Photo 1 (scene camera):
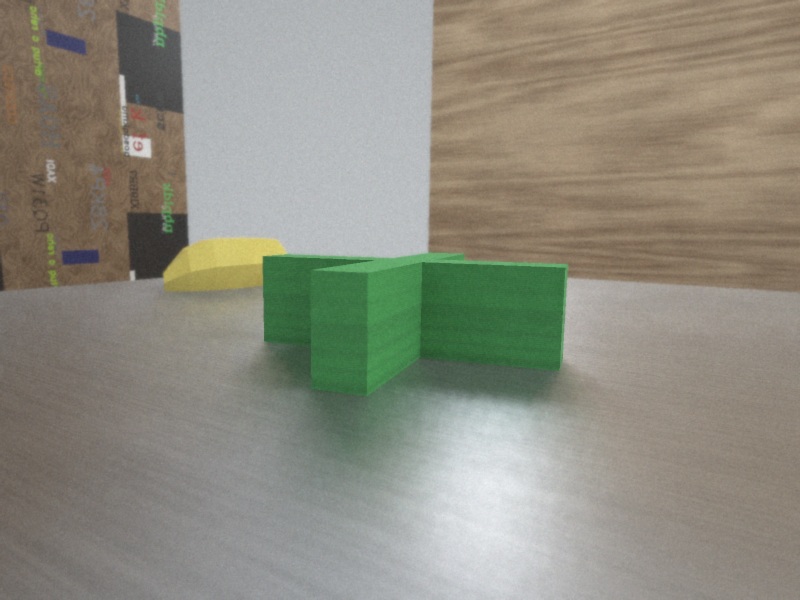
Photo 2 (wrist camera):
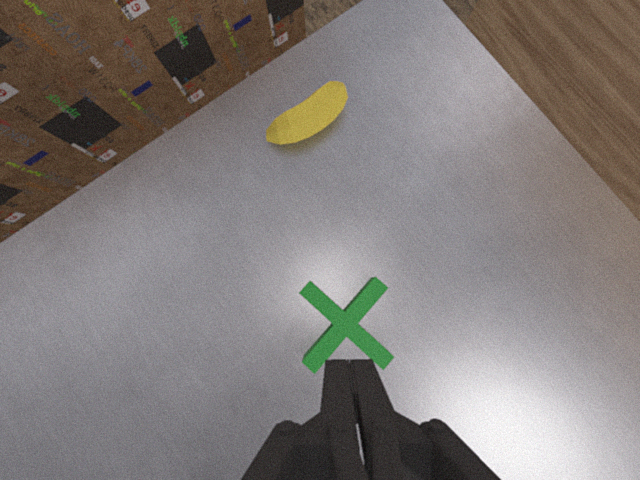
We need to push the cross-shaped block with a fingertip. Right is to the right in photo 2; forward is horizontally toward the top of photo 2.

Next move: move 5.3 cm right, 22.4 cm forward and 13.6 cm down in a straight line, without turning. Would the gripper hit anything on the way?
No
